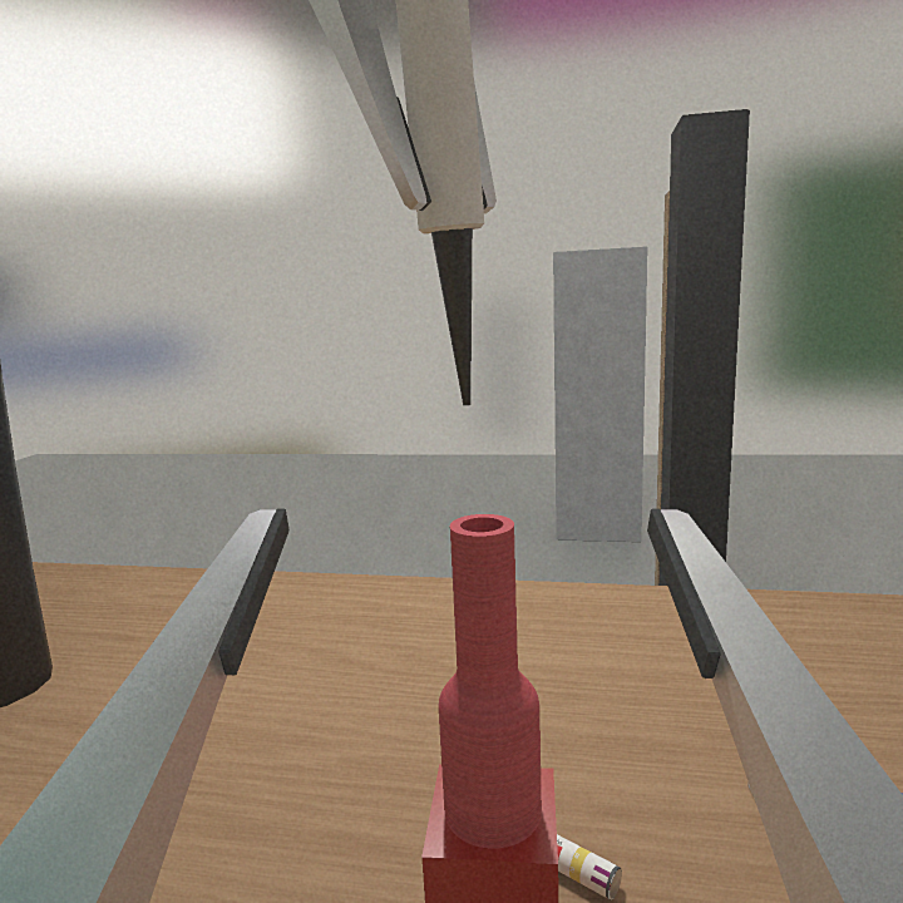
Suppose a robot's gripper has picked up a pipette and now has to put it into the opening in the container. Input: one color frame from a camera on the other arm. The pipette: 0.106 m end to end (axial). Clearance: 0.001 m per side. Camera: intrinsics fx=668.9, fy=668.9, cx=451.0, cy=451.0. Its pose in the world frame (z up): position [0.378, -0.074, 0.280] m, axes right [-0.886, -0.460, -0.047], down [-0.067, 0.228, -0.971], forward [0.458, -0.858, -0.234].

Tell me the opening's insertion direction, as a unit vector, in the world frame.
[0.00, 0.00, -1.00]
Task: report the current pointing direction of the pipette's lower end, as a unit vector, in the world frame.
[-0.02, -0.05, -1.00]
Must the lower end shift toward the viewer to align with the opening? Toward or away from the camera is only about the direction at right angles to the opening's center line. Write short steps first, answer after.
Lower end at (466, 405), opening at (481, 524)
Gap along the axis ≈ 38.4 mm
Pushed straight in, it lands at (472, 528)
Its miss has a component of 3.9 px toward the viewer
Scale that way ≈ 1.12 px/mm
Offset = 3.9 / 1.12 = 3.5 mm
Answer: no
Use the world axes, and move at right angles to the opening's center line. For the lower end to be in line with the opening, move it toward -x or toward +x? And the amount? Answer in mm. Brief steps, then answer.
Move to the right ≈ 3.1 mm, along [-0.90, -0.44, 0.00]
Move away from the viewer ≈ 3.5 mm, along [0.44, -0.90, 0.00]
x: 3.1 × -0.9 + 3.5 × 0.44 = -1.2 mm
Answer: -x, 1.2 mm
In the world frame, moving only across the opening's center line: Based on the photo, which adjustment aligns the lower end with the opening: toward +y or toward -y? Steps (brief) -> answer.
Move to the right ≈ 3.1 mm, along [-0.90, -0.44, 0.00]
Move away from the viewer ≈ 3.5 mm, along [0.44, -0.90, 0.00]
y: 3.1 × -0.44 + 3.5 × -0.9 = -4.5 mm
Answer: -y
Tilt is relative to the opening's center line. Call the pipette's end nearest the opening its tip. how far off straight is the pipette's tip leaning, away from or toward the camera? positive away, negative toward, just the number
+2°
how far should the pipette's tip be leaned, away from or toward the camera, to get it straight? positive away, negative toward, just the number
-2°
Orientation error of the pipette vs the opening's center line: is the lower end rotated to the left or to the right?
right
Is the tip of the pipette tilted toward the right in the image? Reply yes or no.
yes
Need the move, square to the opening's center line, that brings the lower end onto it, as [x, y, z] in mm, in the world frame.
[-1.2, -4.5, 0.0]
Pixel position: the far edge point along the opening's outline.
(481, 517)
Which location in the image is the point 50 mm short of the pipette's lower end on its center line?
(451, 225)
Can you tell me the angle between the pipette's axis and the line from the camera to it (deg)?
78°
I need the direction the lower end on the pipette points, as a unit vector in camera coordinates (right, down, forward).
[0.09, 0.96, 0.27]
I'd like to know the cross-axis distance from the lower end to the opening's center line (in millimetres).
4.7 mm
